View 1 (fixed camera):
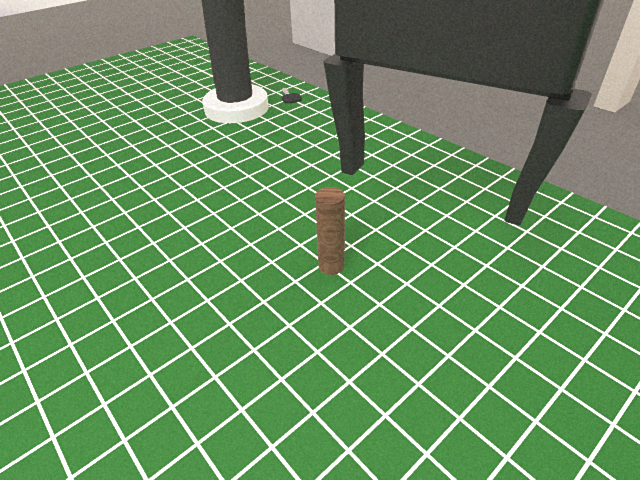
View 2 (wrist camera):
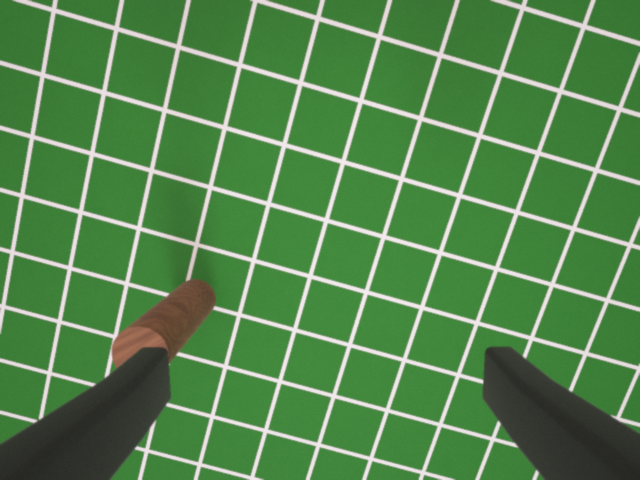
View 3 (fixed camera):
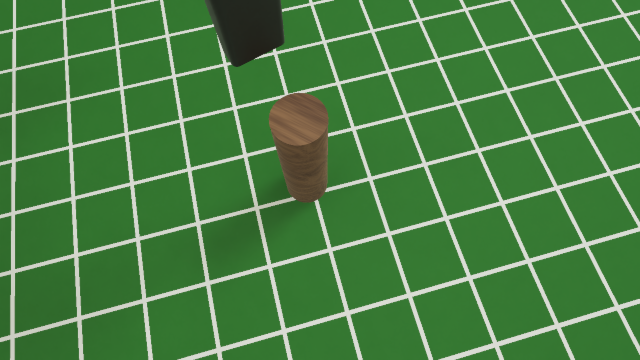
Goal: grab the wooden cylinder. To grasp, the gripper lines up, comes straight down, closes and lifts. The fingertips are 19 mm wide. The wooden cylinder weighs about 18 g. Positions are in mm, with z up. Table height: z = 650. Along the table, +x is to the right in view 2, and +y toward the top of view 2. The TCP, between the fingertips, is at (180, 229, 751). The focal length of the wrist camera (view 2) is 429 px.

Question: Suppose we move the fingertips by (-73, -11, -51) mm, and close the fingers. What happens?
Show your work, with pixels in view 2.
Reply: Open fingertips: (51, 342) and (278, 342)
Their height above the table: 50 mm
Way in: clear.
The fingers overlap it by 24 mm from their tips.
Width at the pads: 22 mm
Once gripped, the pads press on it head-on.
Weight: about 18 g
Center of mass: (172, 321), 5 mm horizontally from the middle of where it's gripped
The pads can hold that.
Answer: It's held firmly, and lifts cleanly.
